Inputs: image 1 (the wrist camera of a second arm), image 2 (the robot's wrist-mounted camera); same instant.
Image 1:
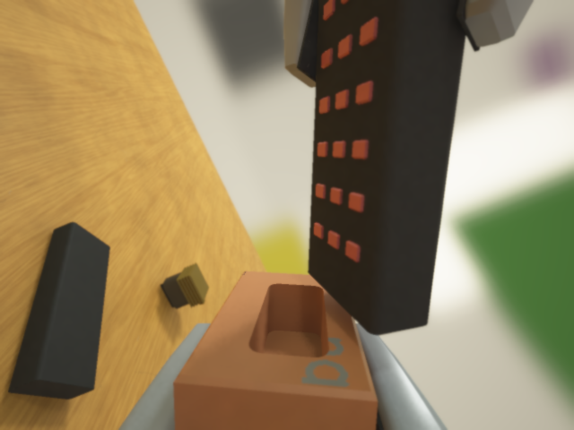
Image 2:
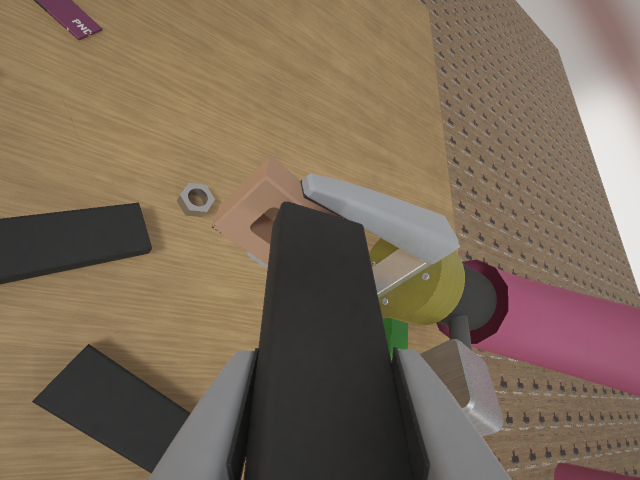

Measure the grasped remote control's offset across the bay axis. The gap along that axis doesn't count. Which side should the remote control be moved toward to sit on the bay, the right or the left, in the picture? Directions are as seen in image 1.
left
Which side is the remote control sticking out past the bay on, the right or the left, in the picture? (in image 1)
right
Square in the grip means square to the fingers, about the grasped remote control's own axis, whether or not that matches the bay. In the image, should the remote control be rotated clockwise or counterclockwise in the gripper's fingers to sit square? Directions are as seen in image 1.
counterclockwise
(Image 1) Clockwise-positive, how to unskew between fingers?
-24°
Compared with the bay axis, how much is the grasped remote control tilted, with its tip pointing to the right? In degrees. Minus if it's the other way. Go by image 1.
0
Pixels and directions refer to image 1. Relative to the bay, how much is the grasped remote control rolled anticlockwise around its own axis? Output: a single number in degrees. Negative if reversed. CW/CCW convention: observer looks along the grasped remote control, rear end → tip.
24
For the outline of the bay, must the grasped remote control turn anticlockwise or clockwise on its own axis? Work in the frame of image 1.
Clockwise
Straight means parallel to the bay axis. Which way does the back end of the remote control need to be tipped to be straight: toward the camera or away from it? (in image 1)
The back end needs to be tipped away from the camera.
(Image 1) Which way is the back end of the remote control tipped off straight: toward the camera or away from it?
The back end is tipped toward the camera.
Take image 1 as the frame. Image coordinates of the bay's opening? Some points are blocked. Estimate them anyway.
[292, 311]
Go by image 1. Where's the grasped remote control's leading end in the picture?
[357, 293]
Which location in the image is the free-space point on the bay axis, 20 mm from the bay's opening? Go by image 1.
[294, 246]
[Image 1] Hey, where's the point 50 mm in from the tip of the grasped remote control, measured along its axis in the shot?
[371, 114]
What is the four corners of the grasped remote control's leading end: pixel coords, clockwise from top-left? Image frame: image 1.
[305, 271], [349, 266], [432, 325], [371, 337]
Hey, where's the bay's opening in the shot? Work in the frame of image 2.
[292, 240]
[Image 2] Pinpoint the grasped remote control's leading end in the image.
[318, 226]
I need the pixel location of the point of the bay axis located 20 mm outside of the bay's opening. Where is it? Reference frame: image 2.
[289, 270]
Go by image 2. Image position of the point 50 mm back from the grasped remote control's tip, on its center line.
[322, 323]
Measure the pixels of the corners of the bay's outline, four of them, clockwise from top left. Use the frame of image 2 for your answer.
[246, 228], [273, 204], [335, 252], [308, 271]
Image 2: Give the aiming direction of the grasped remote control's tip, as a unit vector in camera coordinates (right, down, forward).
[-0.02, -0.66, 0.75]
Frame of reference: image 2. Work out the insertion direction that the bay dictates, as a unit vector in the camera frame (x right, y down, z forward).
[0.01, -0.64, 0.77]
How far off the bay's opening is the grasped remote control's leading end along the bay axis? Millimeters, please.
6.5 mm
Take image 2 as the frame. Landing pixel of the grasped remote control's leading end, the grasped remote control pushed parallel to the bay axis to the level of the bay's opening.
[318, 218]
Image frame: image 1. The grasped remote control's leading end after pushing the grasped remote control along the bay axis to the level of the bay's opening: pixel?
[356, 314]
